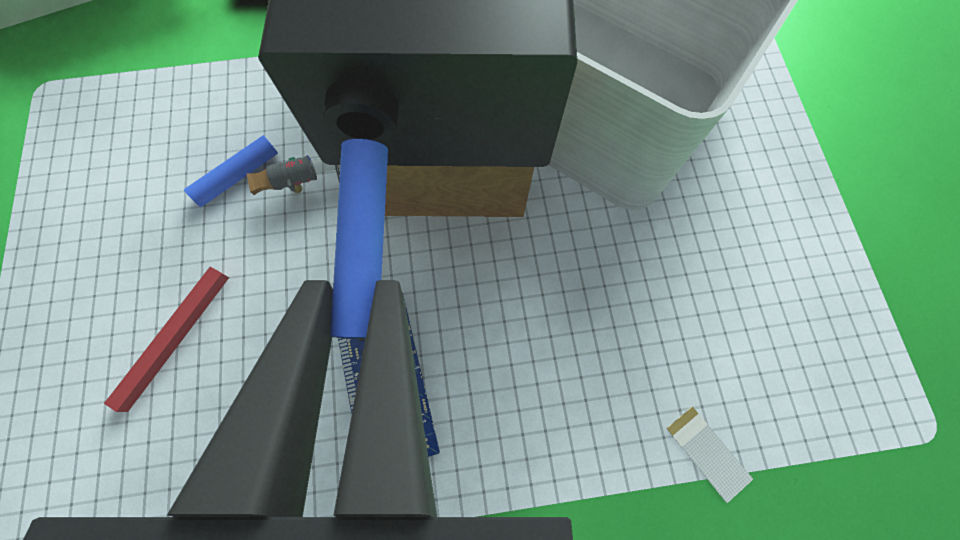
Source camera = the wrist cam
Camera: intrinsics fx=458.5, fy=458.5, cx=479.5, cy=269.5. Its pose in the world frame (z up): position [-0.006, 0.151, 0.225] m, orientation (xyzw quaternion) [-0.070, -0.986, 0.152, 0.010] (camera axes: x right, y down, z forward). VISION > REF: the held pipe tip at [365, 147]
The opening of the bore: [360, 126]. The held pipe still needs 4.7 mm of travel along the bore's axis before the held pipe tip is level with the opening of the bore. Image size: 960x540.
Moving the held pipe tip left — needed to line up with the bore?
yes
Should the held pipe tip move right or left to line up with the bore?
left
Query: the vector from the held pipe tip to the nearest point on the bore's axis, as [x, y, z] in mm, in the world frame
[1.0, -0.2, 2.6]
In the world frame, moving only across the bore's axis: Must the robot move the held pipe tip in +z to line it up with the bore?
yes
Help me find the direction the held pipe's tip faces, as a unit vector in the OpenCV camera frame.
[0.03, -0.99, 0.10]
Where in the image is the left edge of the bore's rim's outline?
[336, 122]
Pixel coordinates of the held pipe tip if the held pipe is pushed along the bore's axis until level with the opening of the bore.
[366, 132]
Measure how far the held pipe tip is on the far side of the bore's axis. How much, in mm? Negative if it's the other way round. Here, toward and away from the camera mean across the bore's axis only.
2.2
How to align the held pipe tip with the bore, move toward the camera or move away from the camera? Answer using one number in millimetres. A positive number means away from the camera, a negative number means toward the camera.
-2.2
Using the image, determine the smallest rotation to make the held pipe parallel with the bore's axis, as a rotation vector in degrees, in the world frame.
[12, -2, 1]
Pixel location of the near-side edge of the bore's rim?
[361, 112]
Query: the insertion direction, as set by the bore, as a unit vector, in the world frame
[-0.15, -0.99, 0.00]
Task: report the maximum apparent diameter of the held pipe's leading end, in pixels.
46 px
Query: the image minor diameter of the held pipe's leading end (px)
15 px
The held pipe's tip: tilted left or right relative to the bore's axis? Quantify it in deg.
left, 2°
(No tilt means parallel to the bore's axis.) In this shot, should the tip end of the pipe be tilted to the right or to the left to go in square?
It should be tilted to the right.
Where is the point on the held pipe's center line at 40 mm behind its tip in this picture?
[356, 300]
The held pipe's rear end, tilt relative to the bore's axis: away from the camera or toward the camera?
away
